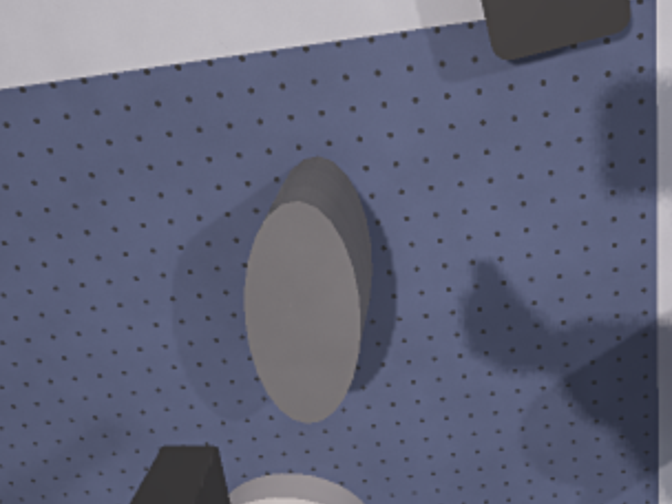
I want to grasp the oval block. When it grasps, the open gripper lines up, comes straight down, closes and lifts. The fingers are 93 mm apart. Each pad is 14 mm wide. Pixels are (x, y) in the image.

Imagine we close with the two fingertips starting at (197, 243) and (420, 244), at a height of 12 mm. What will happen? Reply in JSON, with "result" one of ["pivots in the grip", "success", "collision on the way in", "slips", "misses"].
{"result": "success"}
